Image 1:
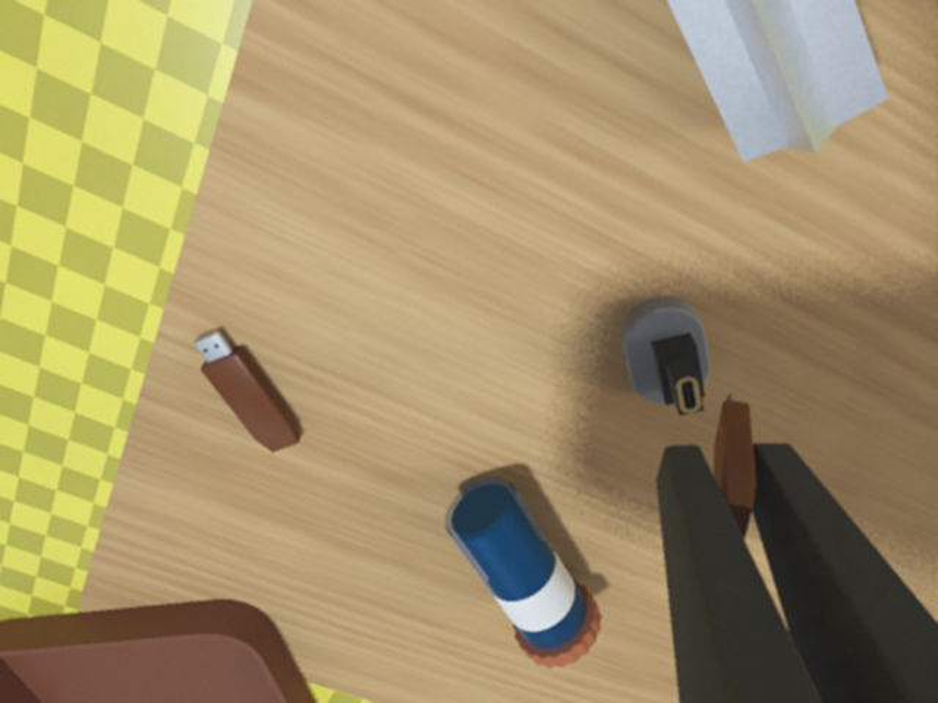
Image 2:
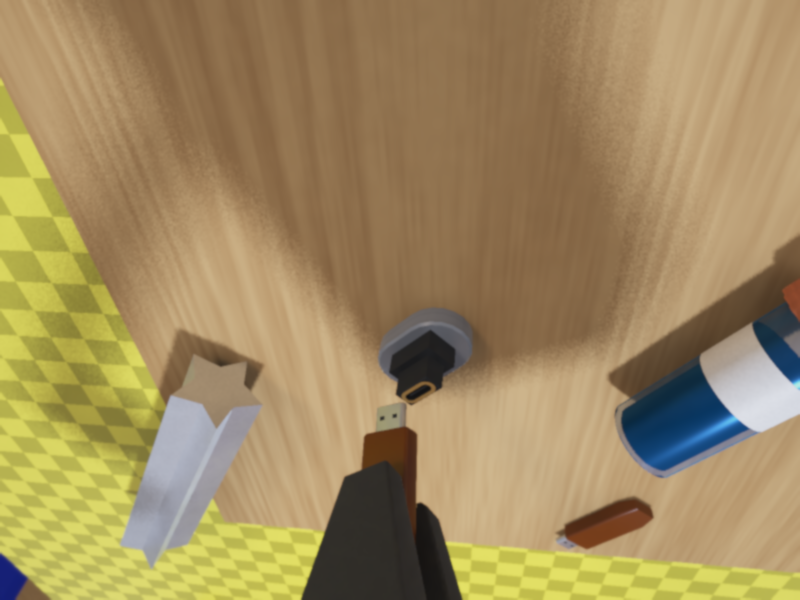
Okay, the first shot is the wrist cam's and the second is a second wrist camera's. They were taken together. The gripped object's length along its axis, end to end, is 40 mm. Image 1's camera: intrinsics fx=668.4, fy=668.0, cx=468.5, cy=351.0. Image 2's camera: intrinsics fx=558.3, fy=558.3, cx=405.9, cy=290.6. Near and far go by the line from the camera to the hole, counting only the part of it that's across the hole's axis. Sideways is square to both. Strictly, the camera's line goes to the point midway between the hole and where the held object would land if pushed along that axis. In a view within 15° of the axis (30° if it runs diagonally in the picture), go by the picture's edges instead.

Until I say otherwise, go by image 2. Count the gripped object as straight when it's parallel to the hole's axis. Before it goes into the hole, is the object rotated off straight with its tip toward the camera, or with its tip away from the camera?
It's rotated with its tip toward the camera.

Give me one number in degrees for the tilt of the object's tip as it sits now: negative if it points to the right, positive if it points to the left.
+6°

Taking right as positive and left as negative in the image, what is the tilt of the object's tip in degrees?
-6°

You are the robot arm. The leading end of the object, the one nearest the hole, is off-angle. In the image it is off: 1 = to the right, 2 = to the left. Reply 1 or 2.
2

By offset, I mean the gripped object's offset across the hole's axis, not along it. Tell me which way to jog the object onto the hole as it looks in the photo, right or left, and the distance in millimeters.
Right, 6 millimeters

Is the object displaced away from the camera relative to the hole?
No

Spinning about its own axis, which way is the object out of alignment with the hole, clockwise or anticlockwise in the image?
It's out clockwise.
